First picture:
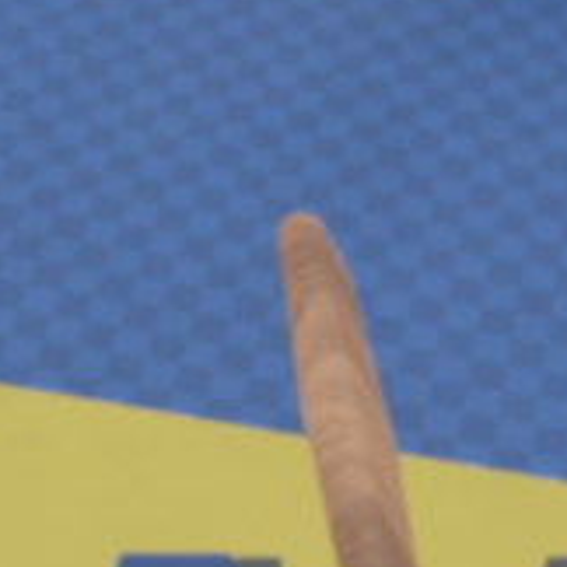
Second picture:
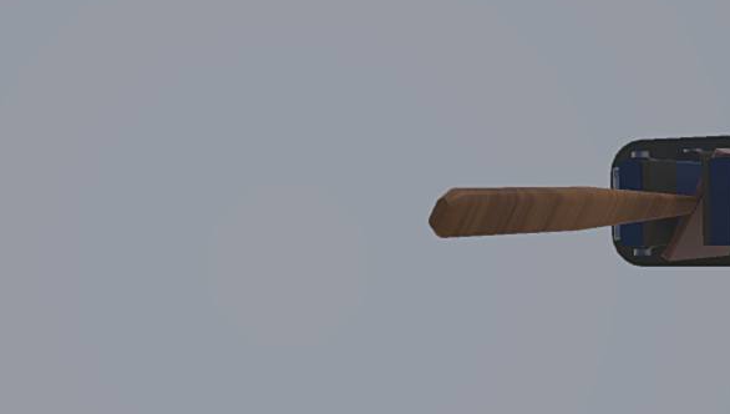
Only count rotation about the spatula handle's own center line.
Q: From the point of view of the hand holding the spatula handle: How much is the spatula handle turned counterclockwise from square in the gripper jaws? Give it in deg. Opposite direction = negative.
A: +30
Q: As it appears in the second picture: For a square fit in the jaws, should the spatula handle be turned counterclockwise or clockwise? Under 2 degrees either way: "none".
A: counterclockwise
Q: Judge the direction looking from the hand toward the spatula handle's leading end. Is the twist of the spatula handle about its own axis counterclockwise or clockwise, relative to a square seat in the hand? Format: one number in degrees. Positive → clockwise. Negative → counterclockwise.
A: -30
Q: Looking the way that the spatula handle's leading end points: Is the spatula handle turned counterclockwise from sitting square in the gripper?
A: yes
